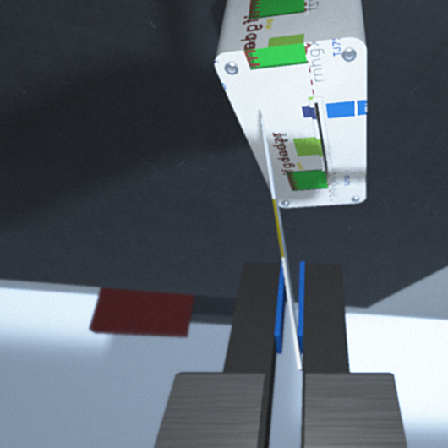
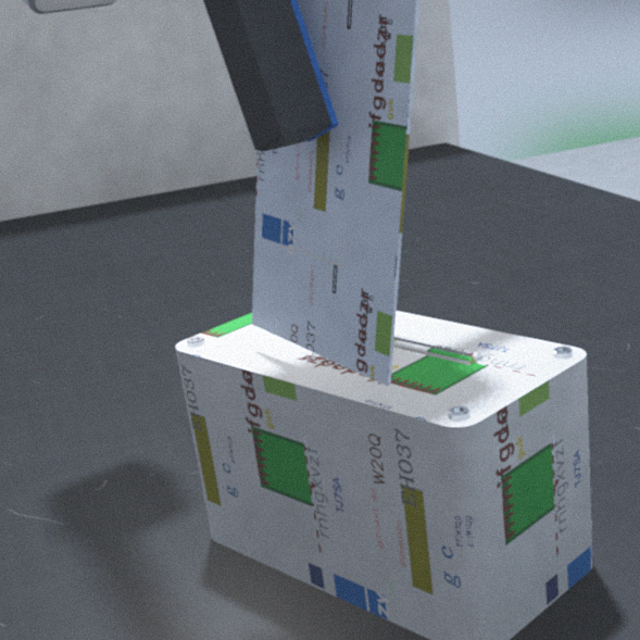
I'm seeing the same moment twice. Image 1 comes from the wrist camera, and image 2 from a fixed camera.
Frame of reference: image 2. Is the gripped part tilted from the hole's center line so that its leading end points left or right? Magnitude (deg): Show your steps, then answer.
Leading end at [316, 353]
50 mm back along its center line: [327, 139]
If it were straight, that would be at [287, 141]
The difference has a component of 39.8 px right
At about 4.53 px/mm, that's 39.8 / 4.53 = 8.8 mm
Its rear end leans asin(8.8 / 50) = 10° that way, so its leading end points left
=> 10 degrees left
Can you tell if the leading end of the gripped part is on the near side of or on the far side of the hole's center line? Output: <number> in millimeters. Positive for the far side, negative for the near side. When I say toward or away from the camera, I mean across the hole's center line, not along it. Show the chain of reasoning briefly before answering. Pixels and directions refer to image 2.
Image 2: leading end at [316, 353], hole at [386, 336]
Image 1: leading end at [269, 160], hole at [323, 149]
Let g be the gap along the axis, d the offset away from image 2's camera, and s the offset to the right in image 2
s ≈ -17.6 mm
In image 2 it looks -2.3 mm out along the axis: 0.94 g + 0.34 d + 0.01 s = -2.3
In image 1 it looks 3.8 mm out along the axis: 0.78 g - 0.5 d + 0.39 s = 3.8
Solving: g = 3.5 mm, d = -15.9 mm
=> -15.9
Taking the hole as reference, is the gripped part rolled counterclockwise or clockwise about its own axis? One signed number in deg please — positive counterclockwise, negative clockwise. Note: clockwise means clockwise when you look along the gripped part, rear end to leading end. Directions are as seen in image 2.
-8
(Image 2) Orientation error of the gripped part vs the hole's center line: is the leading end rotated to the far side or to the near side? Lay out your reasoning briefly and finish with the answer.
If it were straight, the gripped part would be seen about 69° from end-on
It's seen about 73° from end-on
Its rear end leans 73 - 69 = 4° to the far side, so its leading end points to the near side
=> near side
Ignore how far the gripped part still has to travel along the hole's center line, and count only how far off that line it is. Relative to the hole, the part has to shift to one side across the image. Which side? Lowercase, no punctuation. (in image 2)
right
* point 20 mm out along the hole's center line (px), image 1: [324, 188]
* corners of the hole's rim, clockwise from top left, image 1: [314, 104], [318, 104], [330, 183], [327, 183]
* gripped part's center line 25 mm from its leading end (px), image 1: [277, 210]
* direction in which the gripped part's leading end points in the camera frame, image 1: [-0.18, -0.90, 0.41]
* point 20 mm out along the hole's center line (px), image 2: [378, 260]
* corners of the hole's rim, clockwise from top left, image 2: [312, 320], [316, 319], [469, 353], [465, 355]
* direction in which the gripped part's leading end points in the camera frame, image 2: [-0.08, 0.94, 0.32]
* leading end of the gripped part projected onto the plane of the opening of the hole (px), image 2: [318, 367]
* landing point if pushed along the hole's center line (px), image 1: [270, 153]
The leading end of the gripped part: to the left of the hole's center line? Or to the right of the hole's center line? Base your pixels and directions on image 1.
left
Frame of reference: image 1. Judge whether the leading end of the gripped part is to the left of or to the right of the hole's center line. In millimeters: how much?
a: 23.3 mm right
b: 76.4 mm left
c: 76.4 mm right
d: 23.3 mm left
d
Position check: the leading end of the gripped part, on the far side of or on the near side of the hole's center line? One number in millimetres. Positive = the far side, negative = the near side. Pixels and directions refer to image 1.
3.9
